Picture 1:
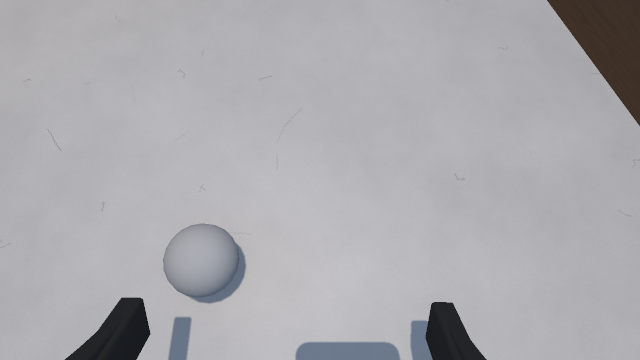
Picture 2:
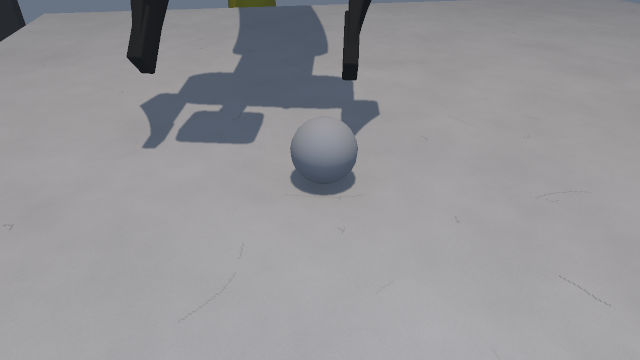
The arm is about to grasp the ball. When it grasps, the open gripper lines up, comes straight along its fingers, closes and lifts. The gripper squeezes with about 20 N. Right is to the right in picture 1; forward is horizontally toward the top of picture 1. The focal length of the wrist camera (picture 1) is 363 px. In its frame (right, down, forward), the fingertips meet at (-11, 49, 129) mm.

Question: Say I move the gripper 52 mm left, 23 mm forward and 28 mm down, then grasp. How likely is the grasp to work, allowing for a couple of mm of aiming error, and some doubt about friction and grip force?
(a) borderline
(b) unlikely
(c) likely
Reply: a

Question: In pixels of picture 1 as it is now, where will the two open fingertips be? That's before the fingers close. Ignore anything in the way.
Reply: (67, 262) and (290, 266)

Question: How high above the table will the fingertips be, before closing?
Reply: 20 mm

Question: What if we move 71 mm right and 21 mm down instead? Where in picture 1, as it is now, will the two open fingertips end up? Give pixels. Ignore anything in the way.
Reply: (343, 317) and (583, 320)

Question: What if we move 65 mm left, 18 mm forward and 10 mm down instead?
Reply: (0, 268) and (252, 272)

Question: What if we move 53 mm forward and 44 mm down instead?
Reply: (201, 210) and (392, 213)
